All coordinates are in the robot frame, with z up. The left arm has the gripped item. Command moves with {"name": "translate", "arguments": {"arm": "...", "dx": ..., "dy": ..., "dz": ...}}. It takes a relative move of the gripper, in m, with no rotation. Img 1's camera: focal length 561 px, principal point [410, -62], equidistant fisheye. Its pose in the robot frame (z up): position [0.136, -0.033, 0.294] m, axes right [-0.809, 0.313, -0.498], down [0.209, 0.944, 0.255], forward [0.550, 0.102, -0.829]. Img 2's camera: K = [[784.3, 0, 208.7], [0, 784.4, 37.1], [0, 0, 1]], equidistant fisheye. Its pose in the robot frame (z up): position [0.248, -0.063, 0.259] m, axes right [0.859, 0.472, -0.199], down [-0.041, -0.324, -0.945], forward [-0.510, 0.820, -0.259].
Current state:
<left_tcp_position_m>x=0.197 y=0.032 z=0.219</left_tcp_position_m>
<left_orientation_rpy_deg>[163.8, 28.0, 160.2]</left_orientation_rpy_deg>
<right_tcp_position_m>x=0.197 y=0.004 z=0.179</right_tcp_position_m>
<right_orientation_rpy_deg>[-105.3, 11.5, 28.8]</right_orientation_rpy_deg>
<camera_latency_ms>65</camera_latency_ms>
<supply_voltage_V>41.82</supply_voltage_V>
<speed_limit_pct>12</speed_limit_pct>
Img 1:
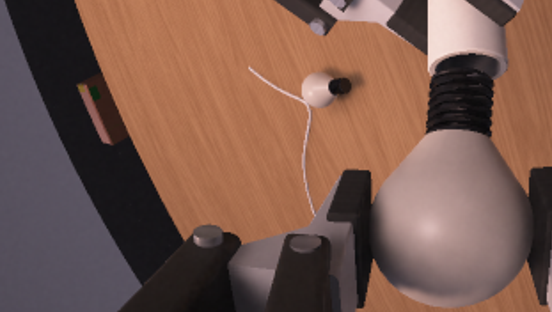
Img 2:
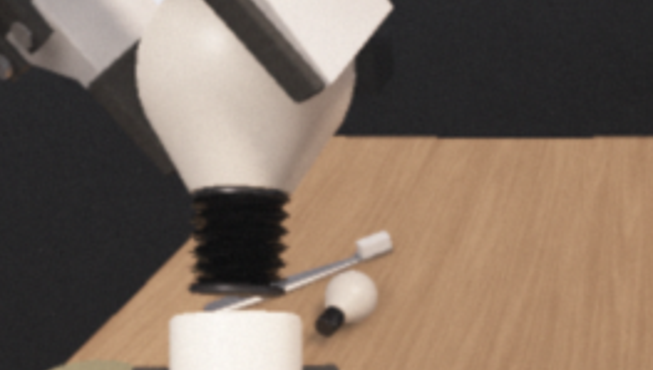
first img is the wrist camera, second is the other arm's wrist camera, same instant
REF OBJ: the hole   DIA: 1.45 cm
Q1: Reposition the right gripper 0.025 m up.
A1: {"name": "translate", "arguments": {"arm": "right", "dx": 0.000, "dy": 0.000, "dz": 0.025}}
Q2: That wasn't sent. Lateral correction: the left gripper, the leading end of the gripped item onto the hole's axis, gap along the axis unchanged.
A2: {"name": "translate", "arguments": {"arm": "left", "dx": -0.001, "dy": 0.001, "dz": -0.001}}
